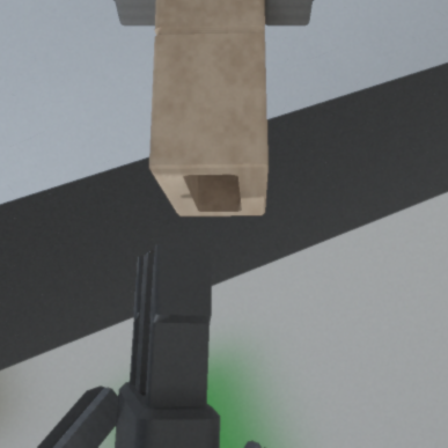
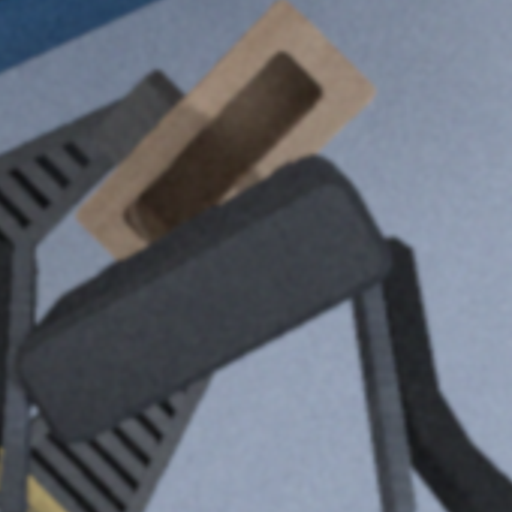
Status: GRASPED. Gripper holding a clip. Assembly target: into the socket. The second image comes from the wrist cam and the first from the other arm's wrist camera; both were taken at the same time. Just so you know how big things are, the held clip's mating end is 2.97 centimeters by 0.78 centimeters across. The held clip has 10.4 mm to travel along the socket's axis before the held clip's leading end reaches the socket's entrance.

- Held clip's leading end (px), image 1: (171, 252)
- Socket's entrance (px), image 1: (215, 195)
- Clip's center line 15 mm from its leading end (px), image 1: (165, 355)
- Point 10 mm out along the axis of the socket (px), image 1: (215, 255)
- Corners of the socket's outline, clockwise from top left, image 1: (181, 174), (237, 174), (242, 211), (198, 212)
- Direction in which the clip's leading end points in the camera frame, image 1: [0.02, -0.95, 0.30]
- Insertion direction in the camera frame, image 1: [-0.01, -0.94, 0.34]
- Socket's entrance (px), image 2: (220, 156)
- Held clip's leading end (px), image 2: (210, 242)
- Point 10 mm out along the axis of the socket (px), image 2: (214, 162)
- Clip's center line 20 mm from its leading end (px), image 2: (205, 269)
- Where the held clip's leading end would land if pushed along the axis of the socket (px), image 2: (216, 230)
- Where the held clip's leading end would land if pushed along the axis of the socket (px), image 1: (173, 186)

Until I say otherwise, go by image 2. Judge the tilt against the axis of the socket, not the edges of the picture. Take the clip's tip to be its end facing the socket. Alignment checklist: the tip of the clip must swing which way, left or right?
right

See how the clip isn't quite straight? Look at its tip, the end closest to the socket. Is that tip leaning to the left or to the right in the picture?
Left

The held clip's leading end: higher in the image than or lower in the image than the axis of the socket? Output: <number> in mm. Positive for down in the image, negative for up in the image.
9.7

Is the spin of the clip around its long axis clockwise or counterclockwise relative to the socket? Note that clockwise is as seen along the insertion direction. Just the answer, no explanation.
Clockwise

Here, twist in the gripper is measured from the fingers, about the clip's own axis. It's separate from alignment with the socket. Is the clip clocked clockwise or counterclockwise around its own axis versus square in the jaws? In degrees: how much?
30° counterclockwise

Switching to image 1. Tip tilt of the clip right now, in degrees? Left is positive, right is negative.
-2°

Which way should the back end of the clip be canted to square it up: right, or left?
It should be canted right.
